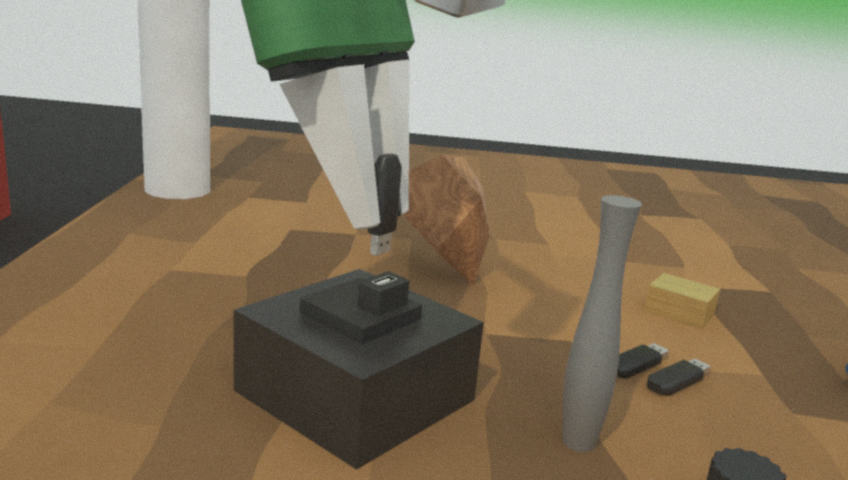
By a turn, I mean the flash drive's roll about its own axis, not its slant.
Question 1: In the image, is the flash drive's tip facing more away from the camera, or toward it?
Away
